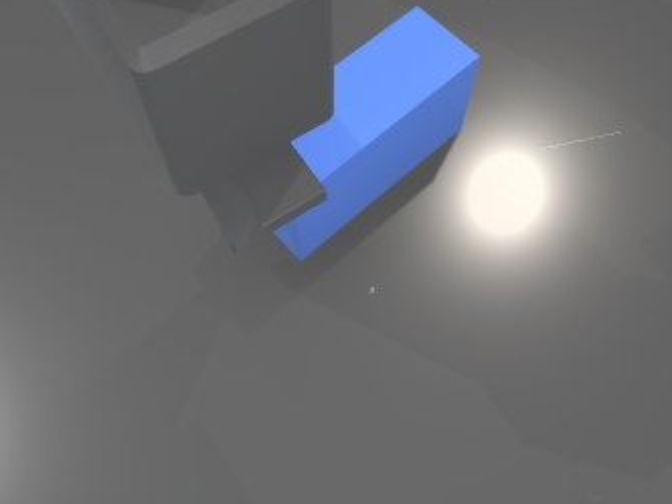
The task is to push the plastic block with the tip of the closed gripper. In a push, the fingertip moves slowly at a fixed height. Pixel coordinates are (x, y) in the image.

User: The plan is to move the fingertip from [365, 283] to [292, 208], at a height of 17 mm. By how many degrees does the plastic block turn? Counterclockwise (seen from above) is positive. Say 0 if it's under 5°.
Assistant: -22
